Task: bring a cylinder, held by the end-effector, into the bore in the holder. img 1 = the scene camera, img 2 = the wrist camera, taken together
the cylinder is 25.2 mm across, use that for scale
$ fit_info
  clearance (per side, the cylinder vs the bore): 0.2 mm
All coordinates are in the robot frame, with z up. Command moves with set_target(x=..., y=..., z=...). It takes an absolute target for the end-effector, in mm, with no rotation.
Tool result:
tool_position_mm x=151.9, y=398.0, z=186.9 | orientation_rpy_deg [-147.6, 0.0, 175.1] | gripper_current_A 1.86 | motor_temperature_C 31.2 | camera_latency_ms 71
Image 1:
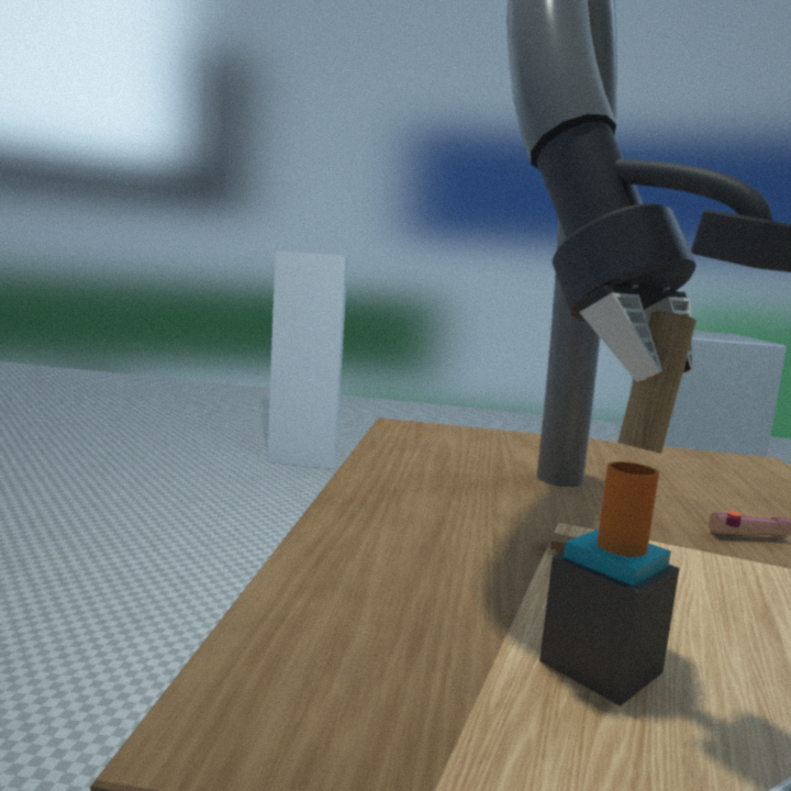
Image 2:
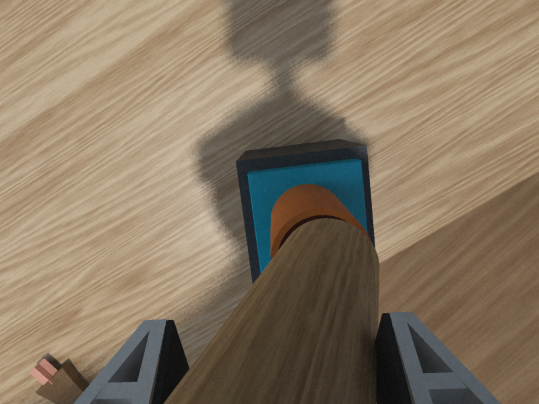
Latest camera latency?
71 ms
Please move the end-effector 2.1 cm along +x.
set_target(x=172.9, y=398.0, z=186.9)
